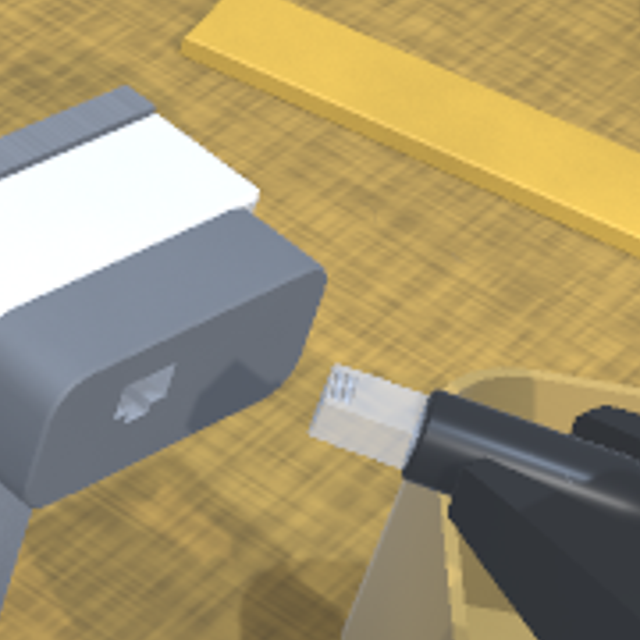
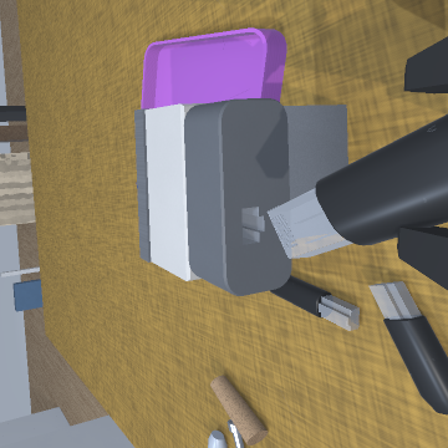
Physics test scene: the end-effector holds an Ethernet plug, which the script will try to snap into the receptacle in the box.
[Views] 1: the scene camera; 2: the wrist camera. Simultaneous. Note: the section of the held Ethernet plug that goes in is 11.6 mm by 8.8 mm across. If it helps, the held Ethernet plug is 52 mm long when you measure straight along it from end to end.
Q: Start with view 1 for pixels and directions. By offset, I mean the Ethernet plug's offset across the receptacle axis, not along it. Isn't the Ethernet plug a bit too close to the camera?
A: Yes
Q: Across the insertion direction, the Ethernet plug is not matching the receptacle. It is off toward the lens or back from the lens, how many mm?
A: Toward the lens, 7 mm.
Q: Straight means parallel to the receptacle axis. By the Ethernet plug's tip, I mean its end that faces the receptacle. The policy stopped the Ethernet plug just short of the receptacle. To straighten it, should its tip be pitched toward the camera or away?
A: Its tip should be pitched away from the camera.
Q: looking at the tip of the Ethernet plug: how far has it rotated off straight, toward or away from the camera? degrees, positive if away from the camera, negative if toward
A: -26°
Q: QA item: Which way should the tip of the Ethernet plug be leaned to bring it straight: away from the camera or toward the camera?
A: The tip should be leaned 26° away from the camera.
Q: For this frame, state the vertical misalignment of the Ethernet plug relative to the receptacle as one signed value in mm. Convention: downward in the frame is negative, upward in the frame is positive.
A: +16 mm
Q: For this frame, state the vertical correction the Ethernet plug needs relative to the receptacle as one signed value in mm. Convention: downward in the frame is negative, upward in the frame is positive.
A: -16 mm
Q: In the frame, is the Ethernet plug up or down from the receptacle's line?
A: It's up from the line in the frame.
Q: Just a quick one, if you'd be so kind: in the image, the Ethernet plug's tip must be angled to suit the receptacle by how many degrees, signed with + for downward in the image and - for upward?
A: -19°
